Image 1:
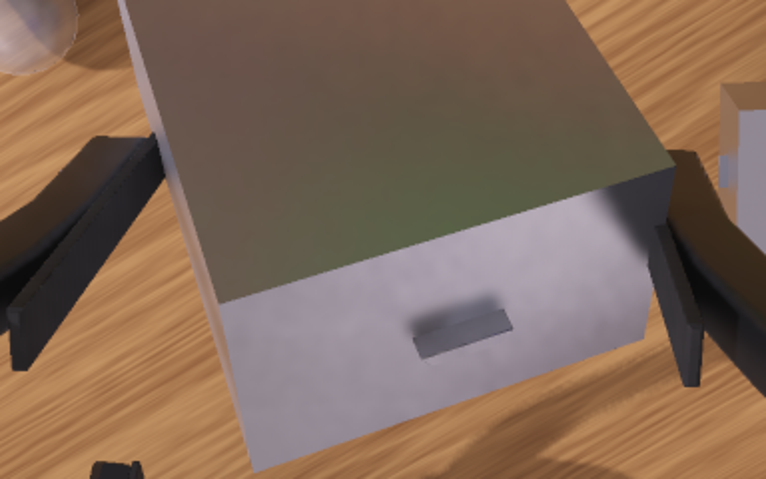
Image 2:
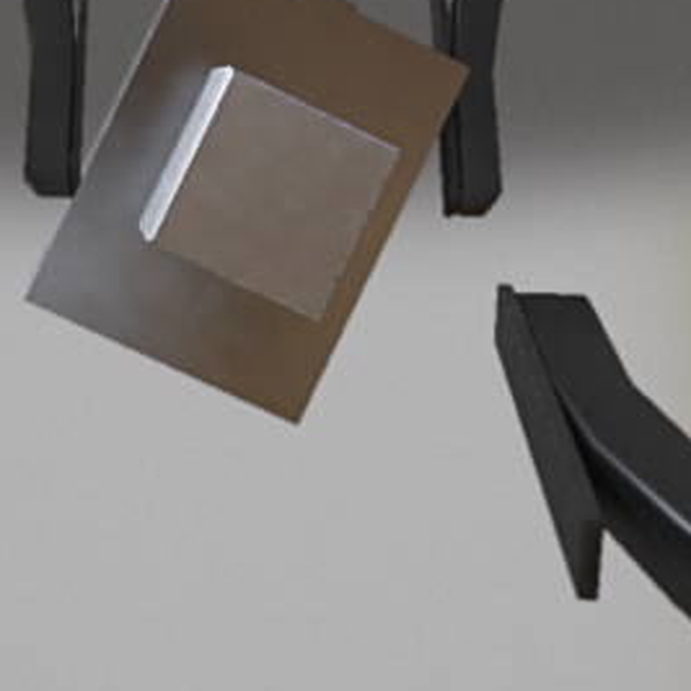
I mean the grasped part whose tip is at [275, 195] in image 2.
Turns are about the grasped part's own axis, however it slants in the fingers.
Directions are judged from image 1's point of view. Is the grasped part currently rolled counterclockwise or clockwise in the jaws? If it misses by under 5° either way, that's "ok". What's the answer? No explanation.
counterclockwise
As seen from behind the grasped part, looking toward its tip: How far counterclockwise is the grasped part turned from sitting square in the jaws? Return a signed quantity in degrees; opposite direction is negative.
23
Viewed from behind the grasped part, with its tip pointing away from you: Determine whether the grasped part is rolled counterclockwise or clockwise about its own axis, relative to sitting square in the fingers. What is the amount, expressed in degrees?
counterclockwise, 23°
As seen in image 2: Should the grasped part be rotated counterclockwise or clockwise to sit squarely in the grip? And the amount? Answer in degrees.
counterclockwise, 23°
